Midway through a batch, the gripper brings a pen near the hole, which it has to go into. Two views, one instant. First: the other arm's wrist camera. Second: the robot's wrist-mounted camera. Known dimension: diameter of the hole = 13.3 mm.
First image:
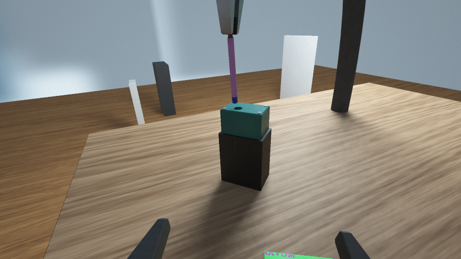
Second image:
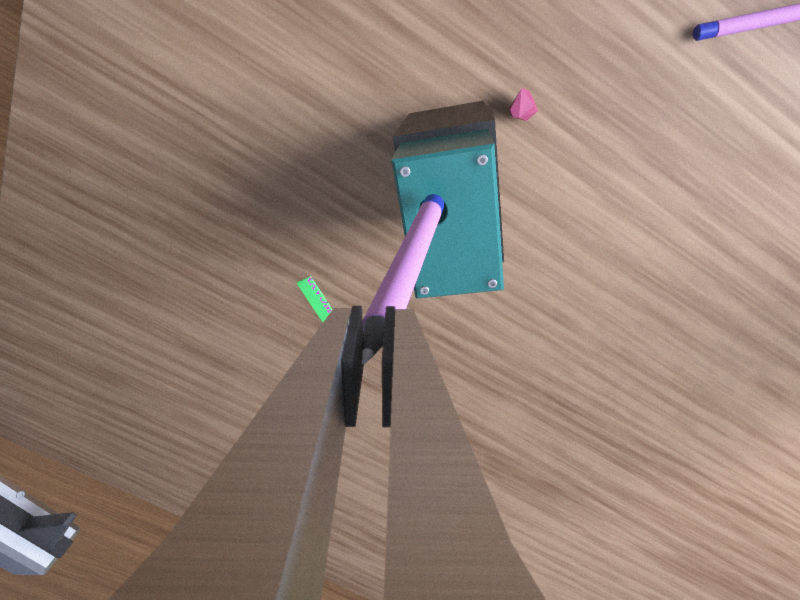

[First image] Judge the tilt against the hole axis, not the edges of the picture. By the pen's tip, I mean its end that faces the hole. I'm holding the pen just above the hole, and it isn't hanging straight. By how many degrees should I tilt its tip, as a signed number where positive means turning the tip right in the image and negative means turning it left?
-2.2°
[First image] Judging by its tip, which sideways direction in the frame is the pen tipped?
Right
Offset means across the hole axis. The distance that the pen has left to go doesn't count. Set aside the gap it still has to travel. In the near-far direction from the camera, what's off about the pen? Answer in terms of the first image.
It's too far from the camera.
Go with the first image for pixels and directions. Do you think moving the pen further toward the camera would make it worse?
No
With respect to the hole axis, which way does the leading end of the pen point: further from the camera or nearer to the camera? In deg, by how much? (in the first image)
5.3 degrees further
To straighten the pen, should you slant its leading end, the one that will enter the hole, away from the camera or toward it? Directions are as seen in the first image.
toward
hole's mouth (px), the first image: [238, 108]
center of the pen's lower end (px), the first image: [234, 102]
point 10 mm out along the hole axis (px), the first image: [237, 102]
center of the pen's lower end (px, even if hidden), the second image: [433, 203]
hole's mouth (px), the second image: [432, 211]
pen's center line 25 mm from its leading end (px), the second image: [424, 224]
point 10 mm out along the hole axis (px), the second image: [431, 219]
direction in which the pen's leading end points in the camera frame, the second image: [0.20, -0.49, 0.85]
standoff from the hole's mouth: 8.2 mm
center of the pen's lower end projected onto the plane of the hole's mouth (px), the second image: [434, 198]
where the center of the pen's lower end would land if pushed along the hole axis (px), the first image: [235, 107]
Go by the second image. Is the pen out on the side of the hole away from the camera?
No
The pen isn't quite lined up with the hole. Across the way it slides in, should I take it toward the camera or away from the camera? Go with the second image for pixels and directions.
away
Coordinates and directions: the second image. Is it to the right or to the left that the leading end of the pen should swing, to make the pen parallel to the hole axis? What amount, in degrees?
5.5 degrees left
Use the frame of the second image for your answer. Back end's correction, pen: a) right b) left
a
